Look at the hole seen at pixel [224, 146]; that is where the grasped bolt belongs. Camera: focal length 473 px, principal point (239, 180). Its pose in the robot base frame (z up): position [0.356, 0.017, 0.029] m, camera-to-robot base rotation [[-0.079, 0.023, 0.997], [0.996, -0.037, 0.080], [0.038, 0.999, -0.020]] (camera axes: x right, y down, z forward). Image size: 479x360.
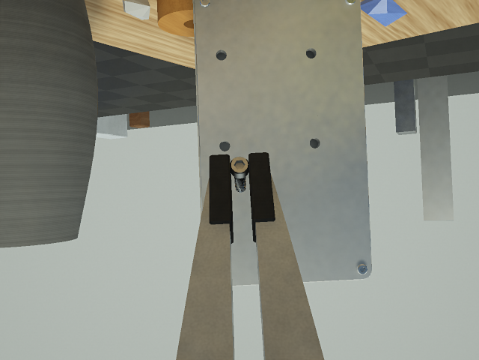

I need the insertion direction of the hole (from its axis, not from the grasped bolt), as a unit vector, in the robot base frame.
[1.00, 0.02, 0.00]

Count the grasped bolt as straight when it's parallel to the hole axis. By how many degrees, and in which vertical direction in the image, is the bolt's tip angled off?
21° down

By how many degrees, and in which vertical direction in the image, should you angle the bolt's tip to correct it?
21° up

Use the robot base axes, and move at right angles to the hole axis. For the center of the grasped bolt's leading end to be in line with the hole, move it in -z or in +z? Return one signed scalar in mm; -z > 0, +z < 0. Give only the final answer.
21.5

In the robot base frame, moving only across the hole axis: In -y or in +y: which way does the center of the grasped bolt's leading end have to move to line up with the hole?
-y

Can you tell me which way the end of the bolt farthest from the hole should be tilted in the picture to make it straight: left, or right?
Right

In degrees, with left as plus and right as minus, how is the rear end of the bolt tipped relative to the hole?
+4°

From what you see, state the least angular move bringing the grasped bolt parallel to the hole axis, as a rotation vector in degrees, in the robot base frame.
[0, 21, -4]

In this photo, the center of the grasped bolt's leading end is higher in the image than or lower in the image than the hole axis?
Lower

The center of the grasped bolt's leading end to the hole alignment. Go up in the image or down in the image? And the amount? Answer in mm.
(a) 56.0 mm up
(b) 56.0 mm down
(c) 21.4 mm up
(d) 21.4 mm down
c

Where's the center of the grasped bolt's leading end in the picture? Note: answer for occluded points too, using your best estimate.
(240, 187)

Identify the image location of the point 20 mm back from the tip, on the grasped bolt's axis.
(239, 165)

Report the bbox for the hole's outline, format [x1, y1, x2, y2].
[219, 140, 230, 151]

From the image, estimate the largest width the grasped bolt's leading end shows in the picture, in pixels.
11 px

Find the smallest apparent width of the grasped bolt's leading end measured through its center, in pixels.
10 px

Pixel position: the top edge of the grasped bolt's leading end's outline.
(240, 182)

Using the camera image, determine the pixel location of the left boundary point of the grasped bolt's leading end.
(235, 187)

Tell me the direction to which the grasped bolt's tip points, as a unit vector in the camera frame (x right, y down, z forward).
[0.02, 0.38, 0.93]

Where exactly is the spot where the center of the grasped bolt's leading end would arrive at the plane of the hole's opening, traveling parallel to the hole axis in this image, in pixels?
(232, 188)
